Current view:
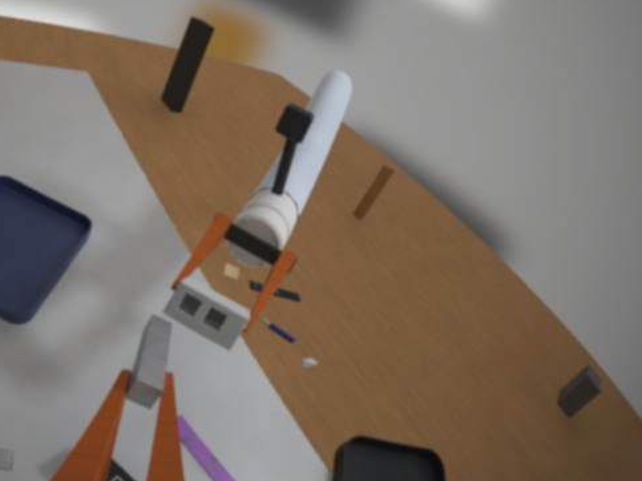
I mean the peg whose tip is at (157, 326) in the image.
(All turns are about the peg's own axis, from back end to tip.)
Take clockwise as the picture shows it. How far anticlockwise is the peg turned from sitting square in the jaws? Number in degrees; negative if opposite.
-26.9

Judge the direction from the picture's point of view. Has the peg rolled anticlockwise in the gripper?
No

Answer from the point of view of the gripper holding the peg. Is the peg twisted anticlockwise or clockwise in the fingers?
Clockwise

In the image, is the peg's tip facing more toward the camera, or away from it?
Away
